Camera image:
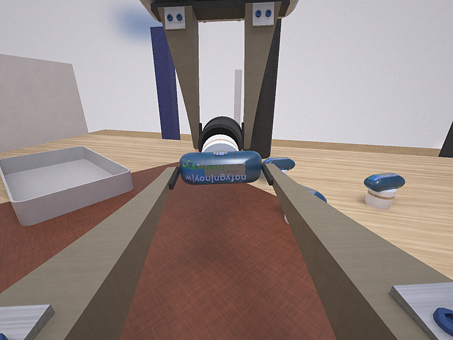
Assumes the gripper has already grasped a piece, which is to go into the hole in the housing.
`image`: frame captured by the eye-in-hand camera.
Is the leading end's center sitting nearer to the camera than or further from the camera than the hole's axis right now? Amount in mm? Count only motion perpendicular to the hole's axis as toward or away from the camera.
Further, 2.9 mm
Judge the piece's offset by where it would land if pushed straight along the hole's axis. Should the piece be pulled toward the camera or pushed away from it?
pulled
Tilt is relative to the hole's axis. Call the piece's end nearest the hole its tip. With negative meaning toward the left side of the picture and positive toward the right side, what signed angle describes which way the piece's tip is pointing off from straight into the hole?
-5°
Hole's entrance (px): (219, 146)
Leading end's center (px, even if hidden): (220, 151)
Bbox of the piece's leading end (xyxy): [203, 135, 237, 167]
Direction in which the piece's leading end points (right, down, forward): [-0.04, -0.40, 0.92]
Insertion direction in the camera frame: [0.06, -0.40, 0.92]
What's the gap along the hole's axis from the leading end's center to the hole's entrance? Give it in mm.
Hard to tell at this size: probably 0 to 13 mm. A closer look would help.
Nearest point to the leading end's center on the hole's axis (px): (219, 148)
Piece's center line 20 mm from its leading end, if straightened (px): (218, 159)
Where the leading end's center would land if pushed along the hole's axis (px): (220, 149)
